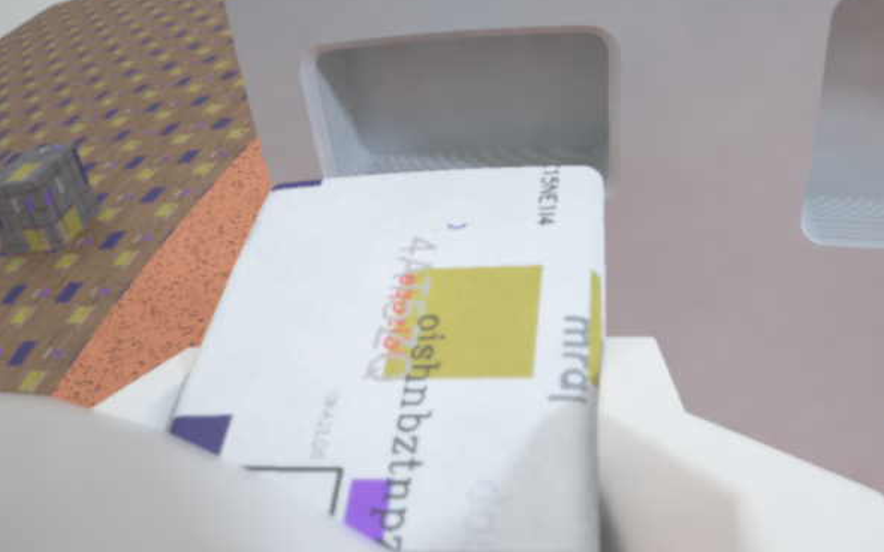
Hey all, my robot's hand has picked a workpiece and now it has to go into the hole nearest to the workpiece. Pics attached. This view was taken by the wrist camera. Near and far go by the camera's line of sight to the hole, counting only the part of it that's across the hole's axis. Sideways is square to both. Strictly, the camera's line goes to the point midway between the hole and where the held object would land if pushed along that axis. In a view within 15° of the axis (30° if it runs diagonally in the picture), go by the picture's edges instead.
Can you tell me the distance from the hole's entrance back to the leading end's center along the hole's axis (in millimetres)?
26.0
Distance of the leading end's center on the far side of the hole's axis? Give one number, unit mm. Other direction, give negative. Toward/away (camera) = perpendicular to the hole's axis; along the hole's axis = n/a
8.3
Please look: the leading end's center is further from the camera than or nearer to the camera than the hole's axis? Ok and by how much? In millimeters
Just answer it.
8.3 mm further
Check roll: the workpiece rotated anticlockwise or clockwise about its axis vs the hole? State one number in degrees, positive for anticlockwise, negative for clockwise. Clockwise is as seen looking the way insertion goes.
0
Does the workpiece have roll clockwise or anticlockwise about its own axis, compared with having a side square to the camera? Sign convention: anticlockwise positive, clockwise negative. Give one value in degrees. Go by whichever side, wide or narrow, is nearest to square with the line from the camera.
19
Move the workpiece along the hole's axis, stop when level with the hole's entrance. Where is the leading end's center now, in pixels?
(466, 166)
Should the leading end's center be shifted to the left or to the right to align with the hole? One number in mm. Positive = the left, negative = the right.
3.6
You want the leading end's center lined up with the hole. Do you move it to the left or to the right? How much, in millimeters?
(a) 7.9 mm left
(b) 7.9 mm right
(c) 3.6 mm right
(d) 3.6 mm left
d
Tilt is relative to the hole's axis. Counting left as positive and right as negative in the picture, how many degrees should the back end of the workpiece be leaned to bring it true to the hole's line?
3°
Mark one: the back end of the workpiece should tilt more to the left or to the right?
left
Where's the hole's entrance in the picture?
(460, 122)
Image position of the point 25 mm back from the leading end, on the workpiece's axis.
(414, 369)
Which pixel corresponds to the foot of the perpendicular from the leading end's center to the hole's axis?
(432, 197)
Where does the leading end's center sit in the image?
(441, 246)
